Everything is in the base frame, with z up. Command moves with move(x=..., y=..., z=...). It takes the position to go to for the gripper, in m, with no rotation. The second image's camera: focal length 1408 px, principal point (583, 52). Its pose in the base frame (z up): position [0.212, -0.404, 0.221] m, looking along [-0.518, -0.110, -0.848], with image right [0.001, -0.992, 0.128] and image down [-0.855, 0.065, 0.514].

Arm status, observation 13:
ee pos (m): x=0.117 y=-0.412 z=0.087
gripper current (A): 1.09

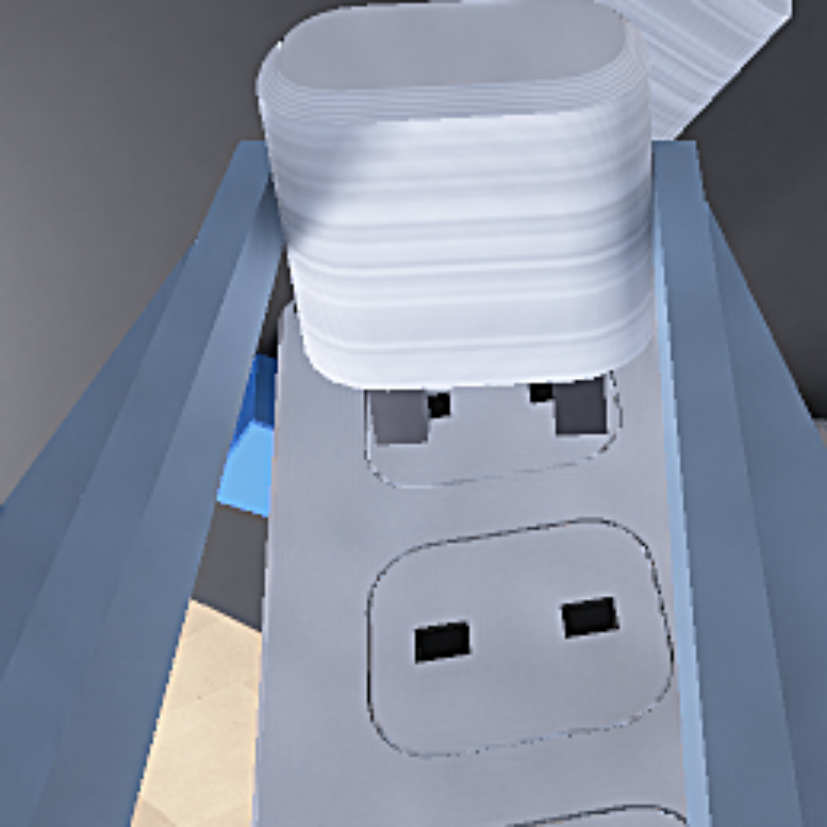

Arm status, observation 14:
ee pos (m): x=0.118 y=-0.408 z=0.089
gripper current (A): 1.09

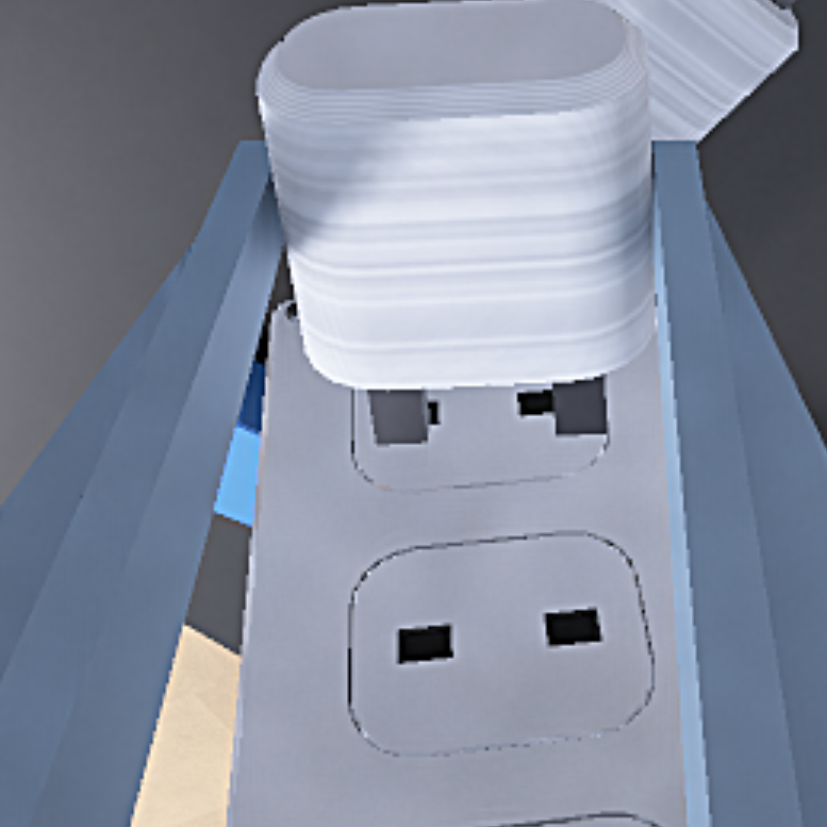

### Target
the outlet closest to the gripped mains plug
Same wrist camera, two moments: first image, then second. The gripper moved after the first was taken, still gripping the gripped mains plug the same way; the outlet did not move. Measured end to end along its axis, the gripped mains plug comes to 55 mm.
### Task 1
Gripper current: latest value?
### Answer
1.09 A
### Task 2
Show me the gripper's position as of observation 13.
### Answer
x=0.117 y=-0.412 z=0.087
